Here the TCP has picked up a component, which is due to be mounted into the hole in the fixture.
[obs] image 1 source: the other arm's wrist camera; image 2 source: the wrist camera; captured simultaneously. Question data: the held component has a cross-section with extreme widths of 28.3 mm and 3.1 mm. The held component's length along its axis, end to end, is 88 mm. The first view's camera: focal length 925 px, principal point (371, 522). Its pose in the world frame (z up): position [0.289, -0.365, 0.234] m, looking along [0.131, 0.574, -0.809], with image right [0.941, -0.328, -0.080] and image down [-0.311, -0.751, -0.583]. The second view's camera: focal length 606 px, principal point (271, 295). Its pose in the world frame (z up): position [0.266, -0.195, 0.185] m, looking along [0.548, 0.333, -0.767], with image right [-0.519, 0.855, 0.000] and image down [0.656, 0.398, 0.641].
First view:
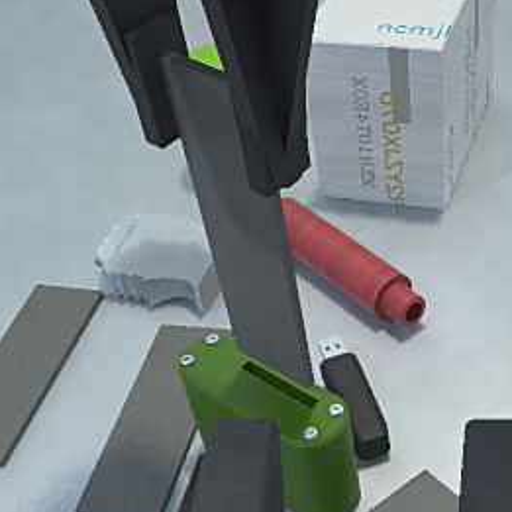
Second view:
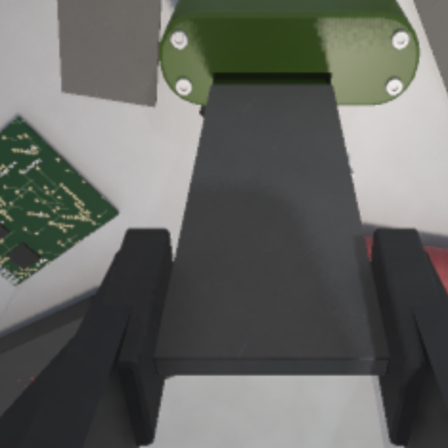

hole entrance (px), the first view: (279, 383)
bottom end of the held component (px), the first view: (275, 366)
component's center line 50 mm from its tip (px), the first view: (242, 220)
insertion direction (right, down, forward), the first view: [0.08, 0.58, 0.81]
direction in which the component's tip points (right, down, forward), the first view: [0.08, 0.58, 0.81]
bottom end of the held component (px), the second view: (271, 91)
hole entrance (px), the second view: (271, 79)
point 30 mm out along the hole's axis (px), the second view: (271, 133)
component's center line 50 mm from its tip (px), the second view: (271, 203)
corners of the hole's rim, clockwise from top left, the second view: (211, 72), (332, 72), (331, 87), (212, 87)
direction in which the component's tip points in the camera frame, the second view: [0.00, -0.64, 0.77]
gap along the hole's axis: 7 mm
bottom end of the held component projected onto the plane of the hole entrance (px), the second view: (271, 79)
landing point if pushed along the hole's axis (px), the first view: (279, 383)
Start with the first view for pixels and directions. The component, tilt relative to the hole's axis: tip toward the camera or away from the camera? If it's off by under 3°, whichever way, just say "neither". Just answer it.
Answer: neither
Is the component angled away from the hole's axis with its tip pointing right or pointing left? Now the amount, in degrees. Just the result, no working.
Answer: 0.0°
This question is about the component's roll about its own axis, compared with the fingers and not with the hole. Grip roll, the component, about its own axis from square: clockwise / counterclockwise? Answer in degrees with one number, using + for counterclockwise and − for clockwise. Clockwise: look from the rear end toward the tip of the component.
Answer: 0.0
